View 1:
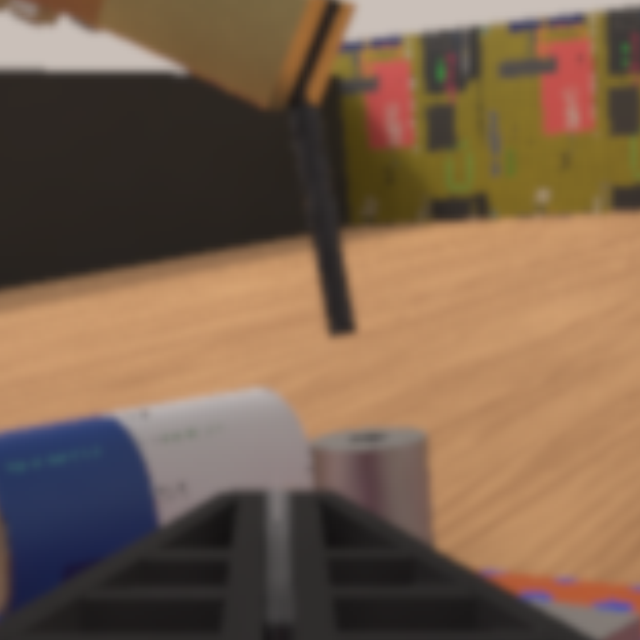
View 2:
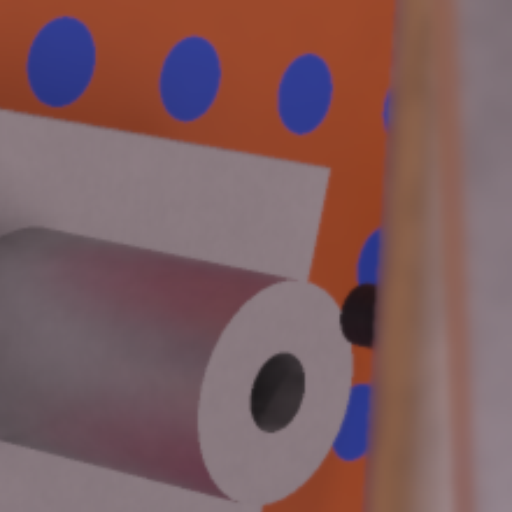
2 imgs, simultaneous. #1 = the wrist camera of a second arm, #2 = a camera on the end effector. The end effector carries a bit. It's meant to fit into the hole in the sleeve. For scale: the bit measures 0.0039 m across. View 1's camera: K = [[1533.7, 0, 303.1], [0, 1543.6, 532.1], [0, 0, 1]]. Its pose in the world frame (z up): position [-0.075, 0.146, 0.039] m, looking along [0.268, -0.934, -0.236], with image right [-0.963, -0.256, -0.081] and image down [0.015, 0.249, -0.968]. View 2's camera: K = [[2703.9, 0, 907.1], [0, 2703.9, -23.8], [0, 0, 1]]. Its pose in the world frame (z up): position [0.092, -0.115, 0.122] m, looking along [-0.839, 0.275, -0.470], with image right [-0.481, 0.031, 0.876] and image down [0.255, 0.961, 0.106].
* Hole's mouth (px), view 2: (278, 392)
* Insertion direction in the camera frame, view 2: [-0.88, -0.11, 0.47]
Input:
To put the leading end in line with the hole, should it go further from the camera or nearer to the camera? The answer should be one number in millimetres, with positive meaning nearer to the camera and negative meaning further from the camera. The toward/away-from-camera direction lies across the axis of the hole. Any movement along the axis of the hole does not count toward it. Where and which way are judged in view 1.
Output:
10.4
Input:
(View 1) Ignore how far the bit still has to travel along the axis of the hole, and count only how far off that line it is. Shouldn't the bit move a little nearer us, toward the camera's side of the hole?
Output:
Yes
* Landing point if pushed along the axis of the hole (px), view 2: (214, 282)
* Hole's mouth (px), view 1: (368, 437)
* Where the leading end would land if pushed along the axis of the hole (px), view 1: (349, 425)
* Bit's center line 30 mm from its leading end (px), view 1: (302, 103)
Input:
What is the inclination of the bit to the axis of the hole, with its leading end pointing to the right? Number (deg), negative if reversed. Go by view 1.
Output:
6
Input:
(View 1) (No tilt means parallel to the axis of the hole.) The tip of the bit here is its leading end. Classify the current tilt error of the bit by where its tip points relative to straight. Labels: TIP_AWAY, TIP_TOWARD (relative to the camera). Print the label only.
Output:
TIP_TOWARD
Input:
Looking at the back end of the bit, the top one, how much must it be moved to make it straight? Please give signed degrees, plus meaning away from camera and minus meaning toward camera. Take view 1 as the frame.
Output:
-6°
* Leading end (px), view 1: (343, 335)
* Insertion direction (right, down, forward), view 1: [0.08, 0.97, 0.24]
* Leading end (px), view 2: (359, 313)
